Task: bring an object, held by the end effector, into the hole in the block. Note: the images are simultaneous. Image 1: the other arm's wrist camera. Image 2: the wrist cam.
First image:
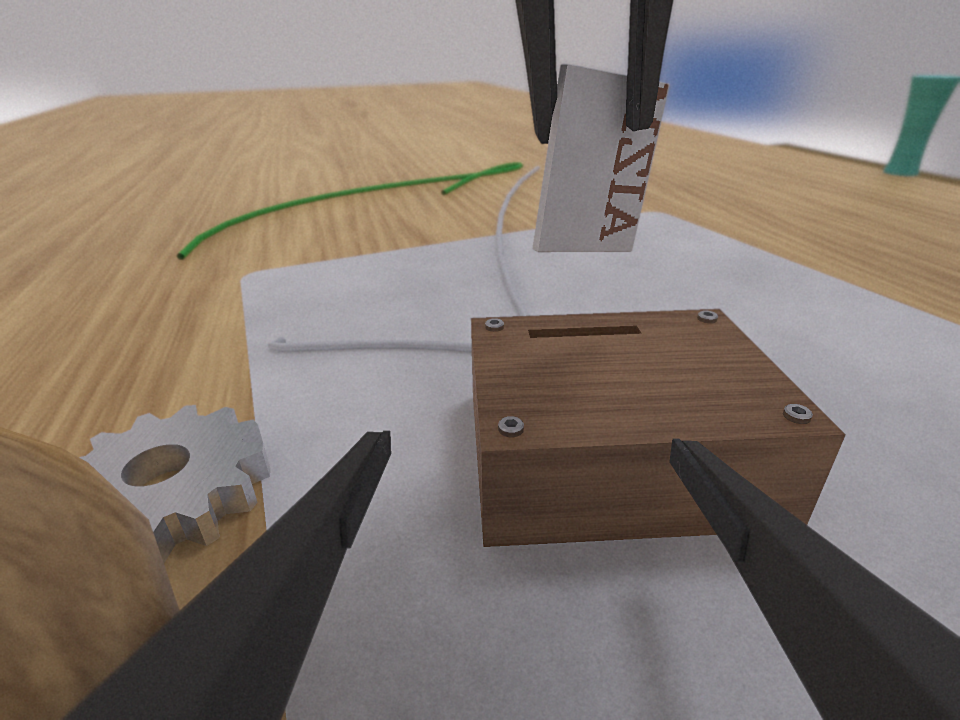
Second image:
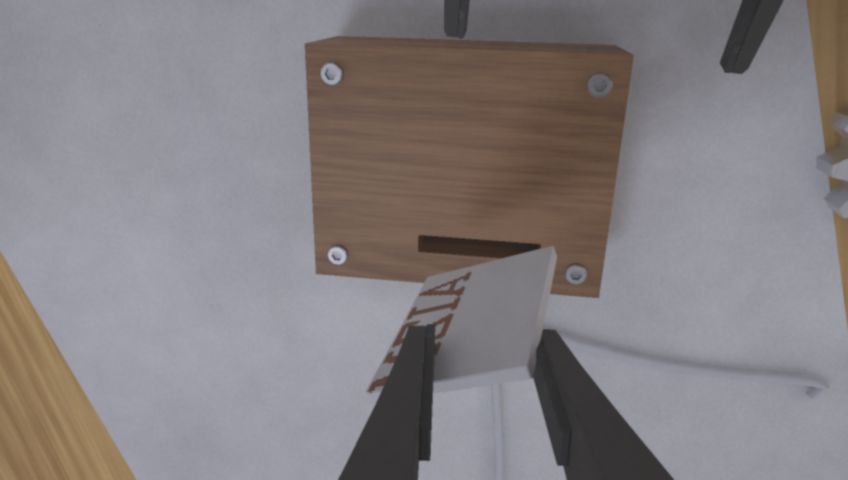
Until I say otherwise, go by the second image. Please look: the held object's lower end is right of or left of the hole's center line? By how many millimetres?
Right, 2.7 mm

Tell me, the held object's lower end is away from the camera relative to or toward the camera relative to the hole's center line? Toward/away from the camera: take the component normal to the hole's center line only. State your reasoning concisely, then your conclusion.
The second image: leading end at (489, 266), hole at (478, 248)
The first image: leading end at (584, 251), hole at (584, 331)
Let g be the gap along the axis, d the offset away from the second image's camera, and s the offset to the right in the second image
s ≈ 2.7 mm
In the second image it looks 2.9 mm out along the axis: 0.39 g + 0.92 d - 0.02 s = 2.9
In the first image it looks 16.3 mm out along the axis: 0.89 g + 0.46 d - 0.08 s = 16.3
Solving: g = 21.6 mm, d = -6.0 mm
=> Toward

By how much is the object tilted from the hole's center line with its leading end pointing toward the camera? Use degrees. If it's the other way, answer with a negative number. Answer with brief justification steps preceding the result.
If it were straight, the object would be seen about 24° from end-on
It's seen about 32° from end-on
Its rear end leans 32 - 24 = 8° away from the camera, so its leading end points toward the camera
=> 8

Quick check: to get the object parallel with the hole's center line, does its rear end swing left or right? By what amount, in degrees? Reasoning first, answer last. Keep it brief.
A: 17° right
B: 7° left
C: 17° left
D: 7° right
Leading end at (489, 266)
30 mm back along its center line: (447, 377)
If it were straight, that would be at (478, 359)
The difference has a component of 28.1 px left
At about 7.55 px/mm, that's 28.1 / 7.55 = 3.7 mm
Its rear end leans asin(3.7 / 30) = 7° that way, so its leading end points right
=> D

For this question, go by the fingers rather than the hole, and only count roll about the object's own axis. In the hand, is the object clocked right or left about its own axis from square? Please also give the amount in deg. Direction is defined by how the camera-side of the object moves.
Left, 25°

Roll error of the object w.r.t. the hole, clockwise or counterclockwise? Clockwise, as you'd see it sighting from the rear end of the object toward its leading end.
Counterclockwise

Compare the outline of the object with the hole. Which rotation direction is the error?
Counterclockwise
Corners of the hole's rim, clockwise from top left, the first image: (527, 329), (636, 325), (642, 333), (530, 338)
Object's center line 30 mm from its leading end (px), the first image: (615, 86)
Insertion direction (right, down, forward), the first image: [0.02, 0.86, 0.52]
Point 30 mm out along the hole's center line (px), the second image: (466, 315)
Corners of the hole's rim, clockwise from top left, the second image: (418, 234), (541, 243), (539, 261), (417, 252)
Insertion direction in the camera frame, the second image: [0.15, -0.37, 0.92]
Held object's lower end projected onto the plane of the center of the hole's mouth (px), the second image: (494, 224)
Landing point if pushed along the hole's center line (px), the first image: (576, 343)
